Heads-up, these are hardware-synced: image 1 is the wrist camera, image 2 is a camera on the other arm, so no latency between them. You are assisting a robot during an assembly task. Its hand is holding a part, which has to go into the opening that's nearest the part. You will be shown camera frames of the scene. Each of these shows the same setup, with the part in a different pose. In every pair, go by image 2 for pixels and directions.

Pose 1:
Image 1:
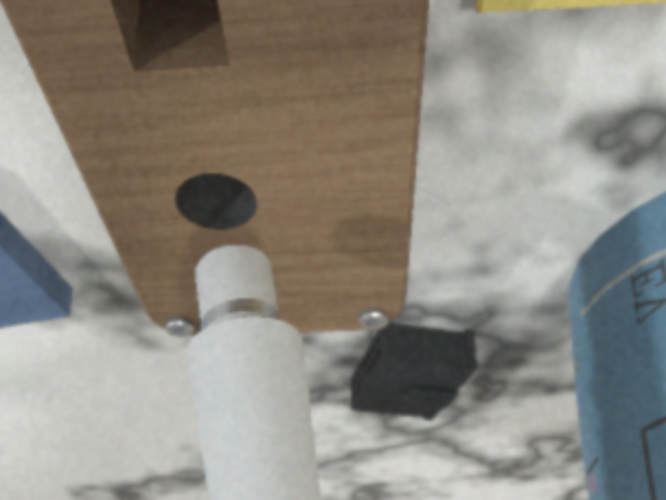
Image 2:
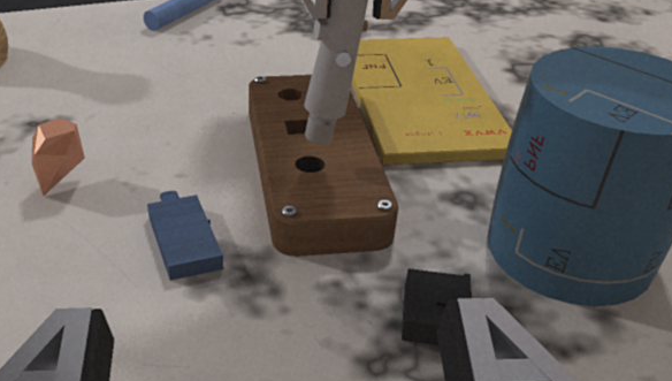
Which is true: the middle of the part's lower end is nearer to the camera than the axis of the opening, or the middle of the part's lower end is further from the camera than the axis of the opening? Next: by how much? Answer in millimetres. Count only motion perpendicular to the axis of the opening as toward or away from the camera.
further, 1.1 mm

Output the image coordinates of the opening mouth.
[309, 164]

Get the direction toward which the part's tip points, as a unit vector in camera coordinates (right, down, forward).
[-0.16, 0.76, 0.63]

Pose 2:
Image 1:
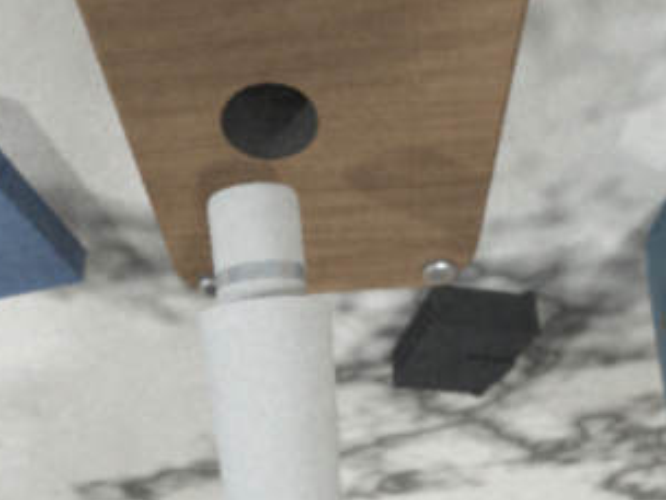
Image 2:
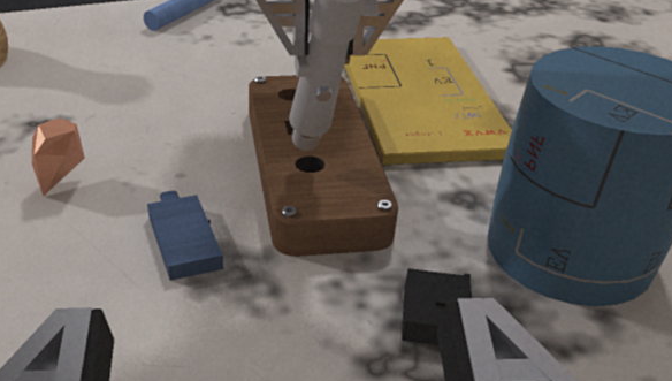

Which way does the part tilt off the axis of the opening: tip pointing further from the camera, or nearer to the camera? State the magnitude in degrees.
further, 22°

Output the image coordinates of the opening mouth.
[309, 164]

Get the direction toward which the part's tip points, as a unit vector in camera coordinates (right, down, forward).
[-0.11, 0.46, 0.88]

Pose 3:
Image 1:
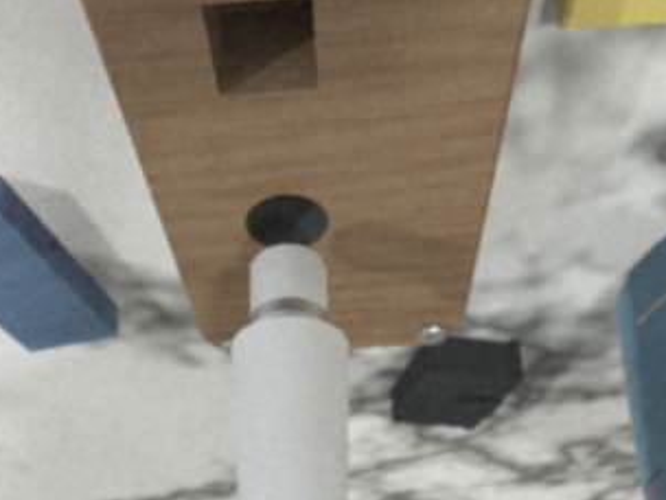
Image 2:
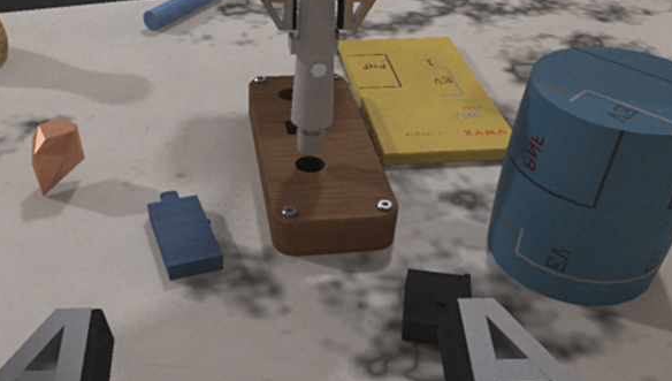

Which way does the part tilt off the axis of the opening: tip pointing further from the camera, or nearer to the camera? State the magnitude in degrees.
0°

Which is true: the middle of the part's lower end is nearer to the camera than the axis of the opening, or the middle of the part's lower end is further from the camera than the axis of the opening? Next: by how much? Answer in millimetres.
0.0 mm

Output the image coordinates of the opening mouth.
[309, 164]

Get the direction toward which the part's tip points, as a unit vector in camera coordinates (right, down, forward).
[-0.01, 0.77, 0.64]
